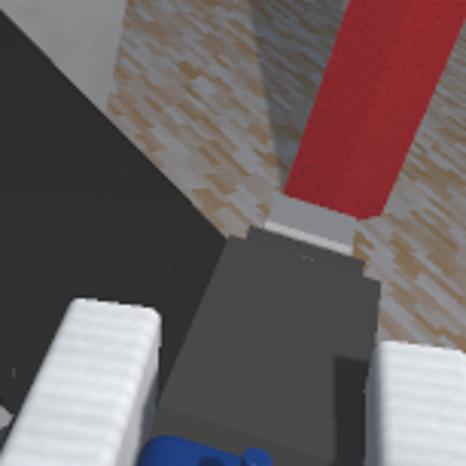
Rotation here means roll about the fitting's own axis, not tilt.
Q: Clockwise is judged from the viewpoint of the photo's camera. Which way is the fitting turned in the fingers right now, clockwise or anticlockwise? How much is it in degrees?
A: 9 deg clockwise
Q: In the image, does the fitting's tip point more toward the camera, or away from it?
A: Away
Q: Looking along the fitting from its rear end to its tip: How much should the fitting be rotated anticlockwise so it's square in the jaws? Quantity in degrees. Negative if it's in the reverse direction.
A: 9
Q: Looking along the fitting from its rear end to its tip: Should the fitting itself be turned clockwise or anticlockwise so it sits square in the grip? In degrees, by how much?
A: 9 deg anticlockwise
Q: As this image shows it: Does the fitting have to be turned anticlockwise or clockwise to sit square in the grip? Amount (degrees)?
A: 9 deg anticlockwise
